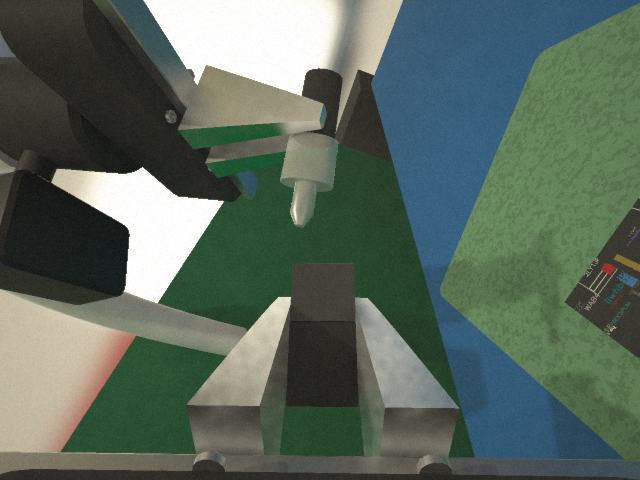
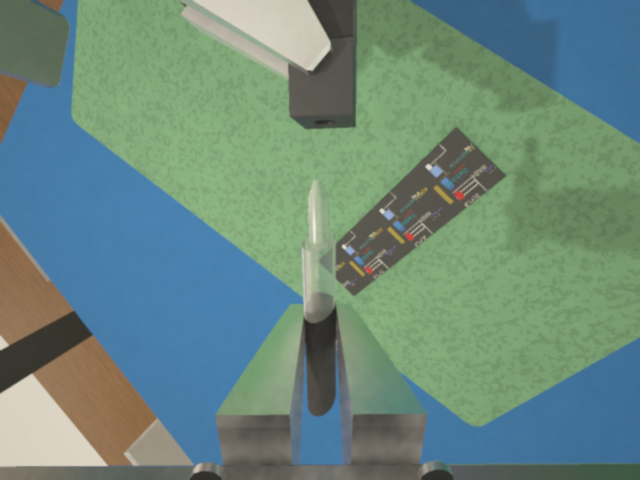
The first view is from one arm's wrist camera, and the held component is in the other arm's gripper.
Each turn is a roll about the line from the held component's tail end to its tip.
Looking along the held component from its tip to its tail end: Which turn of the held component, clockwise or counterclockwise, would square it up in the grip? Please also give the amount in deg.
counterclockwise, 13.5°

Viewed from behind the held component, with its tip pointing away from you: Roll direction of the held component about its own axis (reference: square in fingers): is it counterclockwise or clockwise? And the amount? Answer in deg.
counterclockwise, 13.5°

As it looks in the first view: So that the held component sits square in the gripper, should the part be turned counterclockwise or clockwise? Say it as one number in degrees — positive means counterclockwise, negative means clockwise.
13.5

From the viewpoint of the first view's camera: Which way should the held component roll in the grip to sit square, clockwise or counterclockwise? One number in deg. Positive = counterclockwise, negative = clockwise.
13.5
